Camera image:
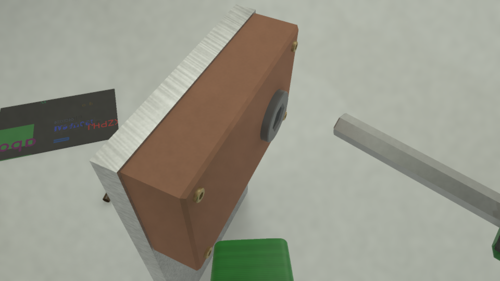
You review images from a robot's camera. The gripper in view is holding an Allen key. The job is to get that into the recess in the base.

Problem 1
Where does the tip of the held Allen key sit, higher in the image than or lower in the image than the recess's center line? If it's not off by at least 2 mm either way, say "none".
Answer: higher
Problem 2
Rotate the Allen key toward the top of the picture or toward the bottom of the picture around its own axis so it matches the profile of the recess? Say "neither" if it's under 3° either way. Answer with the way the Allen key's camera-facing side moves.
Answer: down
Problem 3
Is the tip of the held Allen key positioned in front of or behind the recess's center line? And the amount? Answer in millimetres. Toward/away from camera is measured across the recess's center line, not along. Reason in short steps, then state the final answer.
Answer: Tip at [338, 123], recess at [278, 117]
Gap along the axis ≈ 21.6 mm
Pushed straight in, it lands at [288, 106]
Its miss has a component of 5.2 px away from the viewer
Scale that way ≈ 0.47 px/mm
Offset = 5.2 / 0.47 = 11.1 mm
Final answer: behind, 11.1 mm
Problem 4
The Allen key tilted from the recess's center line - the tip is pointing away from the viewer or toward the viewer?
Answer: away
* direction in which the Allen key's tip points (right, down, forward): [-0.77, -0.49, 0.42]
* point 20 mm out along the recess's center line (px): [328, 134]
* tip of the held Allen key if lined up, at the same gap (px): [332, 136]
